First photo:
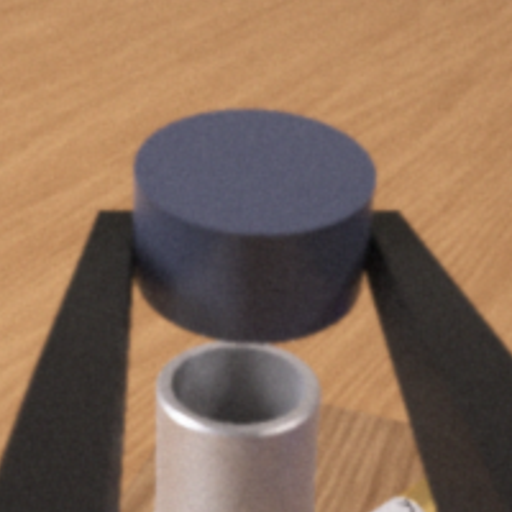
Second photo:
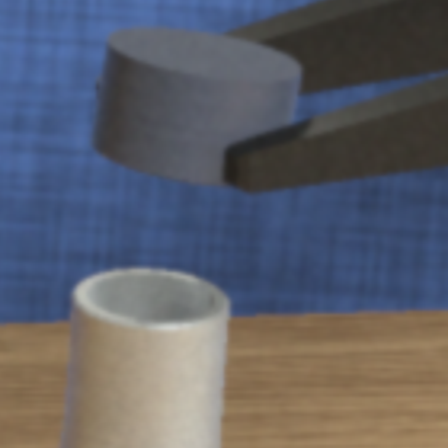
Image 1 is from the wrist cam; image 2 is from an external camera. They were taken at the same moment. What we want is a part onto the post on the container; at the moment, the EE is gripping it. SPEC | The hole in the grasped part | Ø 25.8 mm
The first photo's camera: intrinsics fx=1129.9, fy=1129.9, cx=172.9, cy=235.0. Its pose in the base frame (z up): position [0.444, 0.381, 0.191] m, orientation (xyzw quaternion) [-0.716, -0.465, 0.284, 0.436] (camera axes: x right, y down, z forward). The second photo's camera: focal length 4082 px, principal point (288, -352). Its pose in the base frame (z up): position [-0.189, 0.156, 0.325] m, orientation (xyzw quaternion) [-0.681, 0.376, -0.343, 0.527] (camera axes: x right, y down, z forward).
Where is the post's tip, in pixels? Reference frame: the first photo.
(238, 383)

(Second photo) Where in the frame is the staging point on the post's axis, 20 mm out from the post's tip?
(159, 172)

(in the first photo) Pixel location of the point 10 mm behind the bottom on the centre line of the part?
(251, 209)

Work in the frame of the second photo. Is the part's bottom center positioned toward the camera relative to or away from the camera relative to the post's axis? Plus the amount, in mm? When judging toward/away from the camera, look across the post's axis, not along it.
3.5 mm away

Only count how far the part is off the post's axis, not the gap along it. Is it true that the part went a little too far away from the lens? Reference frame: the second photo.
Yes

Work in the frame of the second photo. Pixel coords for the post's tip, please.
(151, 296)

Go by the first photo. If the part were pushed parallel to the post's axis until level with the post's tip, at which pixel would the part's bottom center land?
(243, 405)

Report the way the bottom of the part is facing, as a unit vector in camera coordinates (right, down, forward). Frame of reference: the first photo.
[-0.01, 0.82, 0.57]

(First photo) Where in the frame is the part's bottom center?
(247, 272)

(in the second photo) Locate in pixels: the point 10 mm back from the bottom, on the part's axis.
(197, 94)

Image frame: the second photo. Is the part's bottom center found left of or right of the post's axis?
right

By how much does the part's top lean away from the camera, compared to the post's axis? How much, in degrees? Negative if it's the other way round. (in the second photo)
5.0

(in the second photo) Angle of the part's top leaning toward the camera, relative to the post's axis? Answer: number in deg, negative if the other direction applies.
-5.0

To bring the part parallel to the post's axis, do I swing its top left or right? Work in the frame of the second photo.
left

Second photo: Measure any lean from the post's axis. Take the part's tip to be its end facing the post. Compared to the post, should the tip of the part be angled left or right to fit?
Right.

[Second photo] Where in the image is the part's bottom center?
(187, 158)

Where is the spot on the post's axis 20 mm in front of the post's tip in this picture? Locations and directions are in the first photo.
(242, 262)

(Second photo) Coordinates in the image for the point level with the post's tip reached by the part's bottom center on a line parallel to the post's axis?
(177, 290)

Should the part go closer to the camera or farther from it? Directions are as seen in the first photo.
Farther
